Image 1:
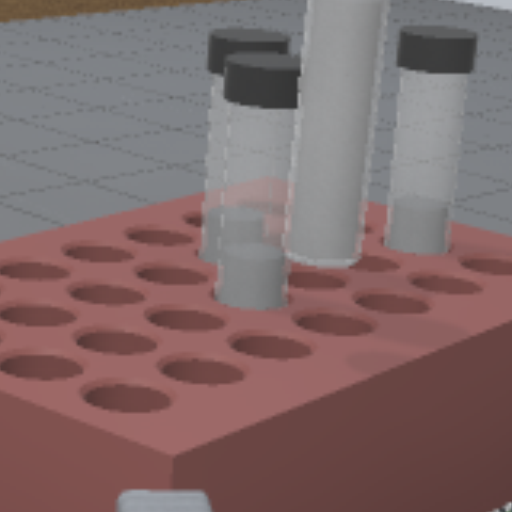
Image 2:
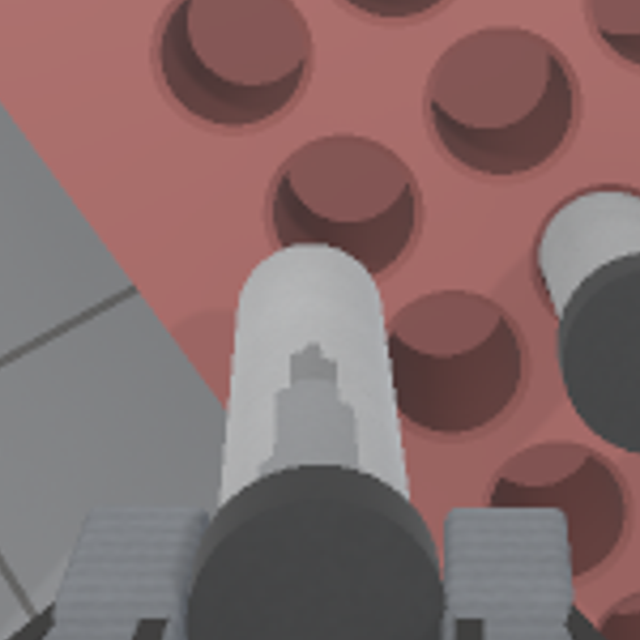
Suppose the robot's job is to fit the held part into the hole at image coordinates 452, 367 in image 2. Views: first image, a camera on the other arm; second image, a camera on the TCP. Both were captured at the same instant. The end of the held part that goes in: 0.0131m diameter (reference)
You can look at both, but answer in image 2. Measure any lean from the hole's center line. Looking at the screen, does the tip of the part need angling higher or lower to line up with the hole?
Lower
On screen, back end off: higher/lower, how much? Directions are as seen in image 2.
Lower, 2°
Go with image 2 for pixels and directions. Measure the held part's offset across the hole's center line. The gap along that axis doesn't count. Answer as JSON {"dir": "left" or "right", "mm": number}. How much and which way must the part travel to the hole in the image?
{"dir": "right", "mm": 13.4}
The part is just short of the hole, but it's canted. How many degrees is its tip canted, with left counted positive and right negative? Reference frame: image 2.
+2°
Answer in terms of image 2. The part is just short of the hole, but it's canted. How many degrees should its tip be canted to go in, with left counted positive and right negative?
-2°
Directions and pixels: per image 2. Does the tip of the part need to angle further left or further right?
Further right
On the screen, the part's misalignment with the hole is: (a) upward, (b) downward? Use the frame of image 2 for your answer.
(a) upward
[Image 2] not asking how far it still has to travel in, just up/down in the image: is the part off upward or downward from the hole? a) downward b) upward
b
